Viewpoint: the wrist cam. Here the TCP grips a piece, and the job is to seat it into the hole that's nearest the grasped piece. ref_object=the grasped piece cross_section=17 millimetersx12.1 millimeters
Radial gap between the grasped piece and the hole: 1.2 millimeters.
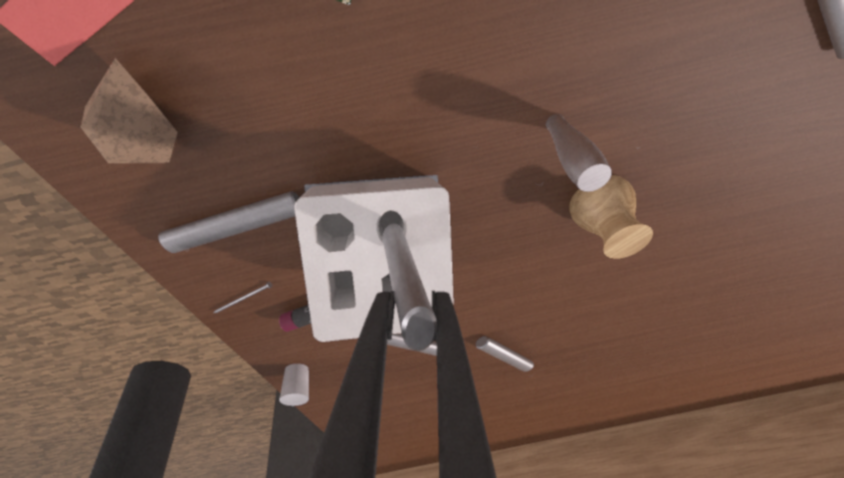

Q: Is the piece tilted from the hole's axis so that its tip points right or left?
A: left

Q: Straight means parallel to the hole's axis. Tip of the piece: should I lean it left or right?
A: Right.

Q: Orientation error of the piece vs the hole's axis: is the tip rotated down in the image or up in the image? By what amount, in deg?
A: up, 4°

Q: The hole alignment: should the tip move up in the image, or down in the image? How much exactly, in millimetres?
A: up, 5.0 mm

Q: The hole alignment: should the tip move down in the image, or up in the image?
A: up

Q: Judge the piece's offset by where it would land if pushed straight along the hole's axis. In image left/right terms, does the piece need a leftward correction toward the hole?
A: Yes

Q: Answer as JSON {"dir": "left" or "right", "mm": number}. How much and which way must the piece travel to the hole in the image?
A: {"dir": "left", "mm": 0.8}
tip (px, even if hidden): (393,237)
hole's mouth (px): (391,228)
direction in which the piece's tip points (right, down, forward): [-0.16, -0.33, 0.93]

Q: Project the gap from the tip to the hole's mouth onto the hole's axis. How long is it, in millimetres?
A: Unclear when looking along the axis: probably 0 to 16 mm. A side view would help.
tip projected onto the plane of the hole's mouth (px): (393,236)
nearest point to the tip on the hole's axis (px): (391,229)
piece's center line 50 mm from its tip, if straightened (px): (399,268)
